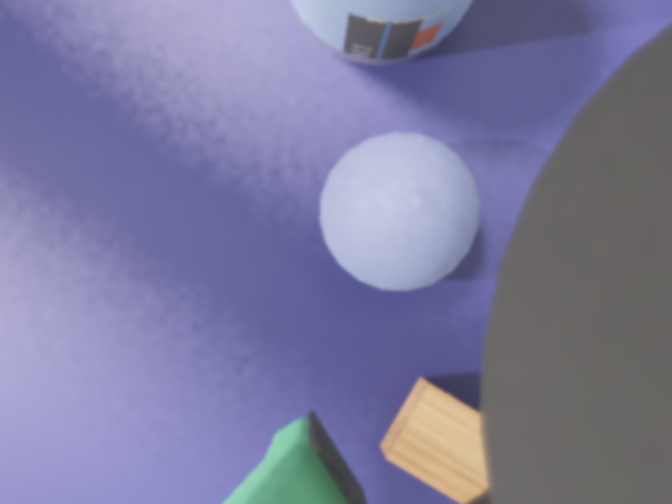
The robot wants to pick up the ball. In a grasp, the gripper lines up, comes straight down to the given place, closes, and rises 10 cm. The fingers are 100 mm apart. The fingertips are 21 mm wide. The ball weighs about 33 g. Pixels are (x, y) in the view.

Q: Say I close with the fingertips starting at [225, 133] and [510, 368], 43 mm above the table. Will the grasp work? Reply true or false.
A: false
